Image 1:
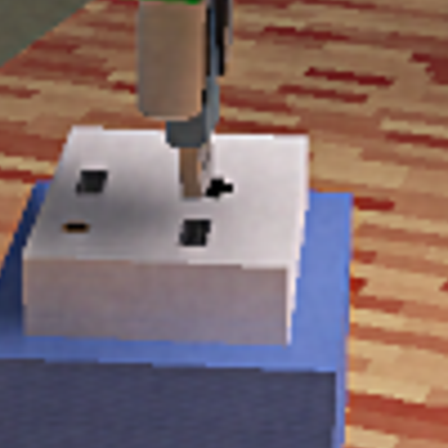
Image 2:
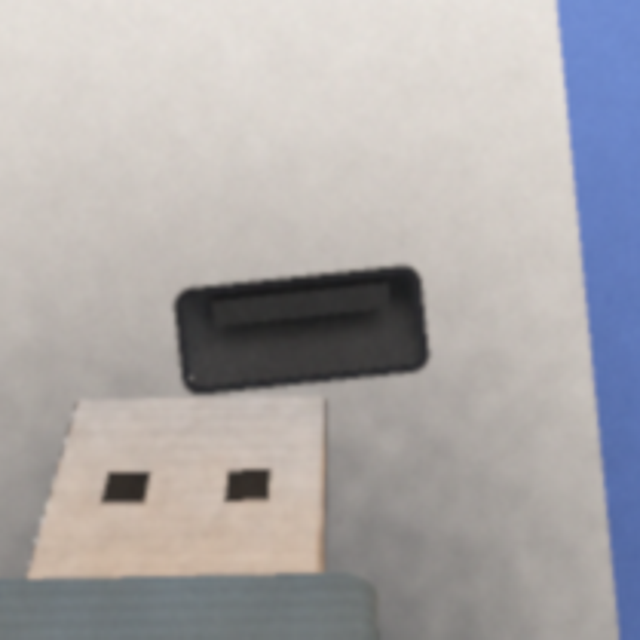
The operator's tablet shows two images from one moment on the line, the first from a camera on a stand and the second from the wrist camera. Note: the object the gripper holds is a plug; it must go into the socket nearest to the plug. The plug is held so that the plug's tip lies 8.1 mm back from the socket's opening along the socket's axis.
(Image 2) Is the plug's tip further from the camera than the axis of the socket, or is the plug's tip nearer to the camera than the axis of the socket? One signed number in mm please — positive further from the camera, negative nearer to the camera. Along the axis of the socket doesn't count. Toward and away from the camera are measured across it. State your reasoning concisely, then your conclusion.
Image 2: tip at [202, 438], socket at [301, 329]
Image 1: tip at [197, 187], socket at [194, 232]
Let g be the gap along the axis, d the offset away from image 2's camera, and s the offset to the right in image 2
s ≈ -4.2 mm
In image 2 it looks 4.8 mm out along the axis: 0.52 g + 0.85 d + 0.04 s = 4.8
In image 1 it looks 9.2 mm out along the axis: 0.92 g + 0.13 d - 0.38 s = 9.2
Solving: g = 8.1 mm, d = 0.9 mm
Answer: 0.9
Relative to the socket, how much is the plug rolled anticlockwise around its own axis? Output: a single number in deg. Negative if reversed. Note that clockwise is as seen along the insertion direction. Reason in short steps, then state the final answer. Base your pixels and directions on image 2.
Across its tip, its midline runs from [76, 440] to [327, 436]
Matched to the socket, that would run from [77, 452] to [327, 424]
So it's rolled about 6° clockwise
Answer: -6
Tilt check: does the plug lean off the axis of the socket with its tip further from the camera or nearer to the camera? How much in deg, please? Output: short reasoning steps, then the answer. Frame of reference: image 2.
Tip at [202, 438]
10 mm back along its center line: [174, 620]
If it were straight, that would be at [170, 606]
The difference has a component of 13.1 px further from the camera
At about 24.14 px/mm, that's 13.1 / 24.14 = 0.5 mm
Its rear end leans asin(0.5 / 10) = 3° that way, so its tip points nearer to the camera
Answer: nearer, 3°
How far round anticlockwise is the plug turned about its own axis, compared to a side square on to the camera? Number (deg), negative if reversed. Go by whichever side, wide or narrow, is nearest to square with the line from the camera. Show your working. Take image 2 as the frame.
Across its tip, its midline runs from [76, 440] to [327, 436]
Square to the camera, that would run from [77, 422] to [326, 454]
So it's rolled about 9° anticlockwise
Answer: 9
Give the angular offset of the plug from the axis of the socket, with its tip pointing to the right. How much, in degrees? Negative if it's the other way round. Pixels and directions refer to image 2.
-1
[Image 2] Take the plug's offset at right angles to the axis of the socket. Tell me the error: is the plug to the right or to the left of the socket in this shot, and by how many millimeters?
To the left, 4.2 millimeters
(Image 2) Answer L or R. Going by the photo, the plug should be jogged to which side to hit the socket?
R
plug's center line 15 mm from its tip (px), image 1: [193, 119]
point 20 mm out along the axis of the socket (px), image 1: [194, 141]
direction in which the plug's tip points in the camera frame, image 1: [0.03, 0.90, 0.44]
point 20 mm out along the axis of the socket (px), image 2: [273, 637]
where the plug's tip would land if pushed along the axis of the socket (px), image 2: [221, 335]
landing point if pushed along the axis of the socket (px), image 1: [197, 224]
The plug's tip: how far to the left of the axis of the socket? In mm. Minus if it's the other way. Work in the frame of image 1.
-0.5
